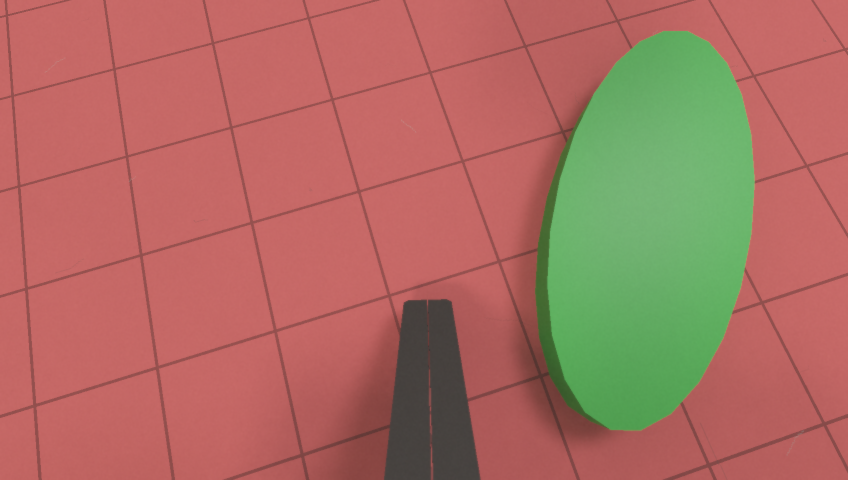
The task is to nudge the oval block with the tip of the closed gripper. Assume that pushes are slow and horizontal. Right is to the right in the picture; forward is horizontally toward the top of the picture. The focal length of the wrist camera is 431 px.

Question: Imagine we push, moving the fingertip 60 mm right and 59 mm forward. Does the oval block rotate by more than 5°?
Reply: Yes.
